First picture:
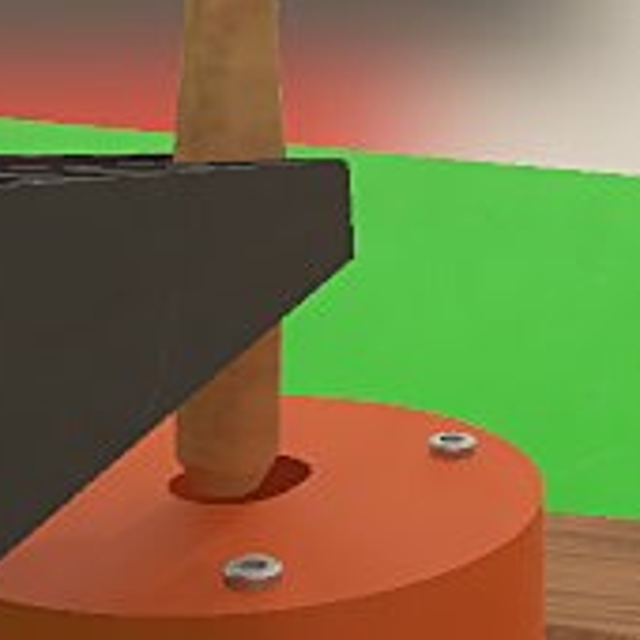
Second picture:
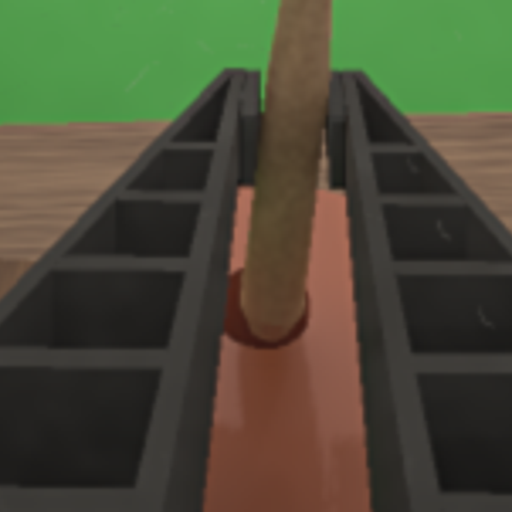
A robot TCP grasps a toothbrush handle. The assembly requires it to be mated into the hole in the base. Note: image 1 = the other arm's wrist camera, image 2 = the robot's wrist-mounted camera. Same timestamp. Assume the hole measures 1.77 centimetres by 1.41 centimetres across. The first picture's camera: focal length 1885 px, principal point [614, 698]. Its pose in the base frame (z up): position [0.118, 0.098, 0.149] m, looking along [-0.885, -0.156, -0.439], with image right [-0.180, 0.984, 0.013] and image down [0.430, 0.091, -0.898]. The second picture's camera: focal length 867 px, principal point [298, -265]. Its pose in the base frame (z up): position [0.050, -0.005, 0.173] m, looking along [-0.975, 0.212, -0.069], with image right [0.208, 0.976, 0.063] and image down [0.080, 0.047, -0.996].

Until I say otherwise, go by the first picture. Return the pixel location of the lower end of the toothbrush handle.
[227, 486]
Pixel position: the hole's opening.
[240, 478]
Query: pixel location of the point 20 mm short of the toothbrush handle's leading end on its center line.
[229, 306]
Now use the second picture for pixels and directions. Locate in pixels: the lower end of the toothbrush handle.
[269, 322]
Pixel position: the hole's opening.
[263, 304]
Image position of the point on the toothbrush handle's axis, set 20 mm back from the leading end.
[285, 186]
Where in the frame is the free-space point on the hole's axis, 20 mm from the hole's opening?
[271, 177]
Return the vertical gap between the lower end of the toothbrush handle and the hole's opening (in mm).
0 mm
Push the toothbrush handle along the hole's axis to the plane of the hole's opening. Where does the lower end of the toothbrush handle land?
[269, 325]
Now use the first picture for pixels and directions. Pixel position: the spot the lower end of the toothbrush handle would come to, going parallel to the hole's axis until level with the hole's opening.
[227, 491]
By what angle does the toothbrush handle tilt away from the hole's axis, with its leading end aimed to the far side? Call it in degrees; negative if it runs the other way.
-1.8
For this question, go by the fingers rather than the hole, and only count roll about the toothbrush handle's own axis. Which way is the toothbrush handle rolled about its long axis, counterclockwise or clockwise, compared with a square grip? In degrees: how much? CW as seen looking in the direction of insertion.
Counterclockwise, 0.2°
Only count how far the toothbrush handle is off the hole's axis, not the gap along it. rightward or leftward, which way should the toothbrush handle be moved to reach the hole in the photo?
rightward
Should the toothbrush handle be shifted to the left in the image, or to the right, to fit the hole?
It should be shifted to the right.
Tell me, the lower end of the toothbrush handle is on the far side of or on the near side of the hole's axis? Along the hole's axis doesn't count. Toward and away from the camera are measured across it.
Near side
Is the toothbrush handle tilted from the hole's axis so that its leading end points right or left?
Left
